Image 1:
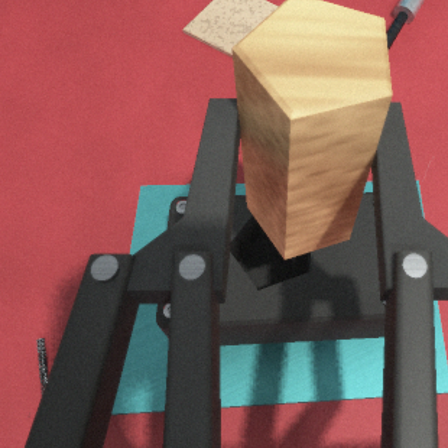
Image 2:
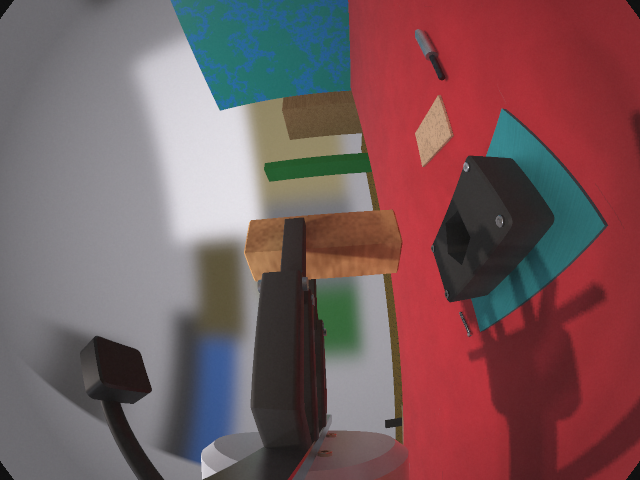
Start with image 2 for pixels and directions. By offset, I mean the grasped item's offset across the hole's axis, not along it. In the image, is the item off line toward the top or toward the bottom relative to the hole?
Toward the top

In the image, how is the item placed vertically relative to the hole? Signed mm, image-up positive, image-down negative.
+1.6 mm

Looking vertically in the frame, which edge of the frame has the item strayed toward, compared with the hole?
The top edge

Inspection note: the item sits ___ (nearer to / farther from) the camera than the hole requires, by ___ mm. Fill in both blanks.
Nearer to, 10.7 mm

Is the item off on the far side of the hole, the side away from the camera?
No

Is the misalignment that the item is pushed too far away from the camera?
No
